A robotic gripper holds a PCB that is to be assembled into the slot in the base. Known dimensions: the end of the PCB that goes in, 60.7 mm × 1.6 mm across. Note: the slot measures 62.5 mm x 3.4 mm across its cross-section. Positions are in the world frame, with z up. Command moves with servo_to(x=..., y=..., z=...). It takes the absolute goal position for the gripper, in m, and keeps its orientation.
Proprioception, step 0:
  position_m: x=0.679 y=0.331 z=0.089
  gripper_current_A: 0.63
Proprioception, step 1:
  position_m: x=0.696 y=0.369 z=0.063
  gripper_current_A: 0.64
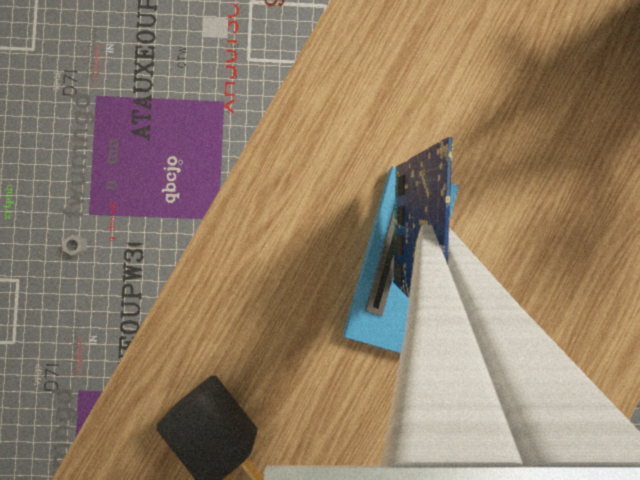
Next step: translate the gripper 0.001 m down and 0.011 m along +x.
servo_to(x=0.707, y=0.369, z=0.062)

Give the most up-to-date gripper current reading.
0.64 A
